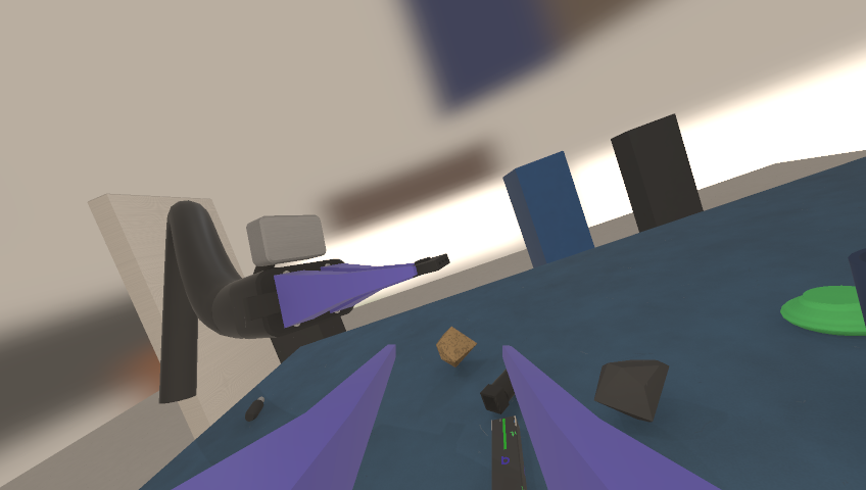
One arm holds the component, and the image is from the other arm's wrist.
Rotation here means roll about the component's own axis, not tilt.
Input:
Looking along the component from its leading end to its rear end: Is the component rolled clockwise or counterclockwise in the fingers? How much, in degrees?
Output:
counterclockwise, 11°
